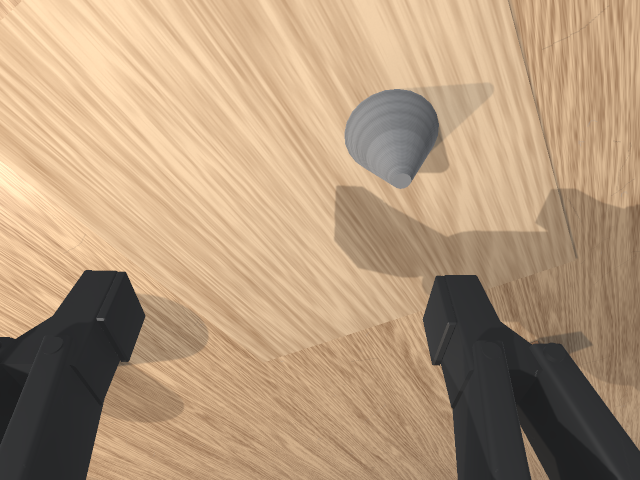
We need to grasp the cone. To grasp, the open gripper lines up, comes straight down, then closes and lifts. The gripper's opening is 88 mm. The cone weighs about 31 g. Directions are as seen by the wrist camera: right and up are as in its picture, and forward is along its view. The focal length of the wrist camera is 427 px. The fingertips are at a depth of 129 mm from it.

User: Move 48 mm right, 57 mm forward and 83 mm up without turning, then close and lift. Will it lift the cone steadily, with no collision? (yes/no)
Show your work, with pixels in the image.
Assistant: Open fingertips: [303, 85] and [505, 88]
Their height above the table: 25 mm
Way in: clear.
Between the pads: nothing. They close 14 mm to the side of it.
Answer: no
